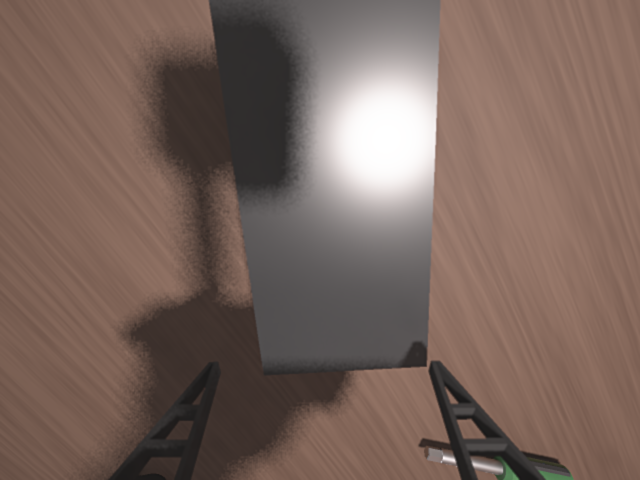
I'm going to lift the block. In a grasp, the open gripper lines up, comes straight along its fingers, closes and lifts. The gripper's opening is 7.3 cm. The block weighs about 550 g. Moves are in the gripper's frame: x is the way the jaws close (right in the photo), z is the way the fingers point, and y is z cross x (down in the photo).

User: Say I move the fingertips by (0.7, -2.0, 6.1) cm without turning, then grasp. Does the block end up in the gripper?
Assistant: Yes.

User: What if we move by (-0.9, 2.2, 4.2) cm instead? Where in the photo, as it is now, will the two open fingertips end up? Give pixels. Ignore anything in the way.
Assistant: (232, 321) and (380, 320)

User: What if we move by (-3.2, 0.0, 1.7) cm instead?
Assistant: (148, 330) and (334, 329)

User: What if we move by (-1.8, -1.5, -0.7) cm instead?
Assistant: (146, 356) and (384, 354)

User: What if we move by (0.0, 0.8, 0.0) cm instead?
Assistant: (223, 380) and (425, 379)
